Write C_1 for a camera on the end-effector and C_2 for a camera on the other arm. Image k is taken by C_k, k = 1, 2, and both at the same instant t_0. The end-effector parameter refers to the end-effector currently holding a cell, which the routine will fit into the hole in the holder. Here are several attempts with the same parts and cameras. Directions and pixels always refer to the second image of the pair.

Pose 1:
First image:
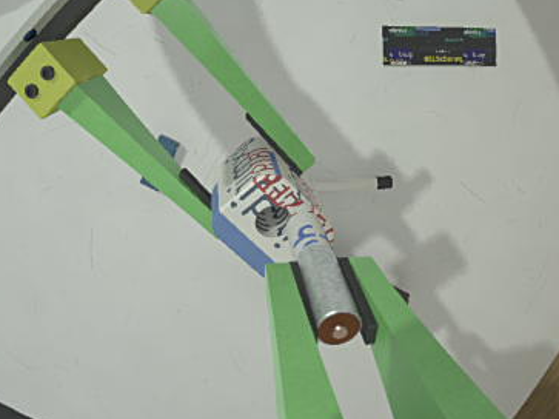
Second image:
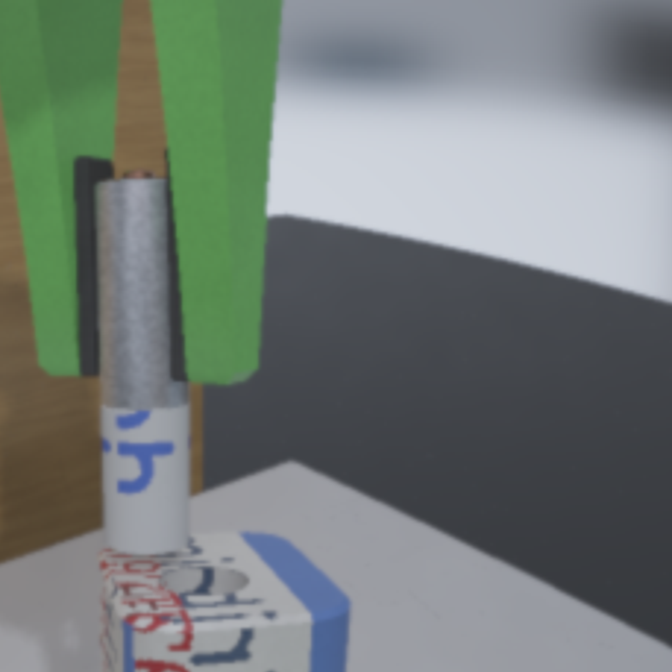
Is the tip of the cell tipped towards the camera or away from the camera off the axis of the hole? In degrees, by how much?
0 degrees

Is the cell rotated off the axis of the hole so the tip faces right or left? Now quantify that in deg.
0 degrees

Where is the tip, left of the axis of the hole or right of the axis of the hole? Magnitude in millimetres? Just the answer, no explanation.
left, 7 mm

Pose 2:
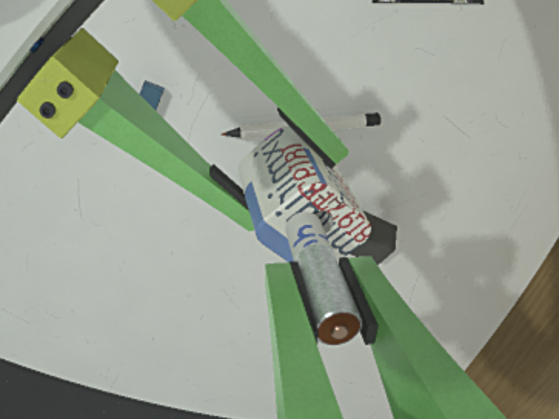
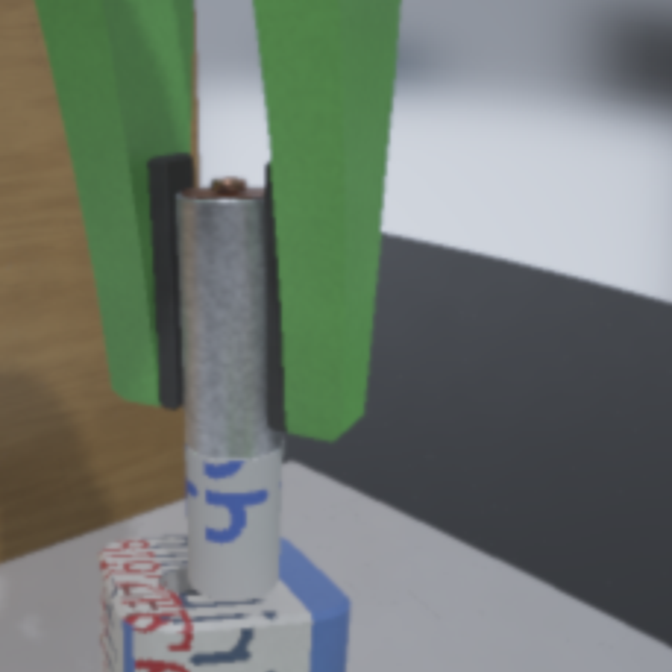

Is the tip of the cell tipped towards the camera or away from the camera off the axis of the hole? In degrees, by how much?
away, 13 degrees

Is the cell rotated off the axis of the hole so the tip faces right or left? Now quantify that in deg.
right, 1 degree

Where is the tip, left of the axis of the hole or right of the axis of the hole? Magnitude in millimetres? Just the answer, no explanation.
right, 3 mm

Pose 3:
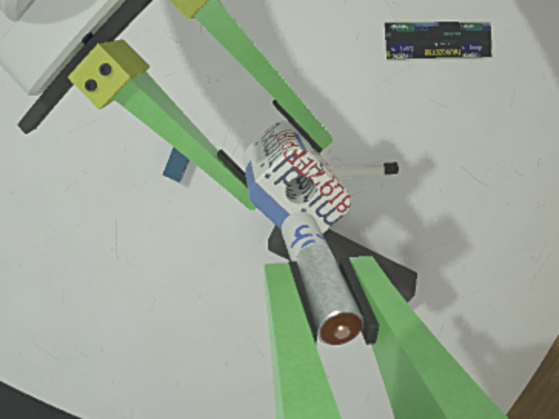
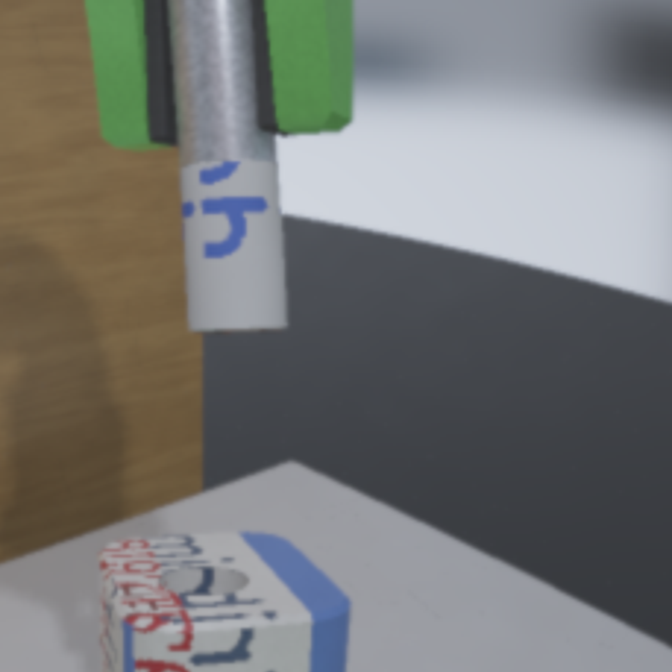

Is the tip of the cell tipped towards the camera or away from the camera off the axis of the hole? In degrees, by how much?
towards, 1 degree

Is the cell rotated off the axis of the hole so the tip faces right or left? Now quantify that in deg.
right, 2 degrees

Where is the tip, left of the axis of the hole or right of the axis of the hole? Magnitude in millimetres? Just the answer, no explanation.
right, 4 mm
